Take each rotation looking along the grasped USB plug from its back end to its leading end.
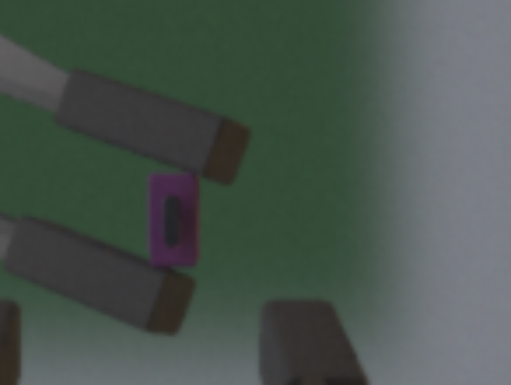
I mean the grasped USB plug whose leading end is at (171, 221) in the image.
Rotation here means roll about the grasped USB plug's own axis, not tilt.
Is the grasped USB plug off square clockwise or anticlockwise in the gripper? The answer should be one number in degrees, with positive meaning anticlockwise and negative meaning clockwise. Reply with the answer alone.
-21

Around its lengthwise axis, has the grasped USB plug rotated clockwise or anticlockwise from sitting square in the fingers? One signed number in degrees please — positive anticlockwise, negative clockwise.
-21
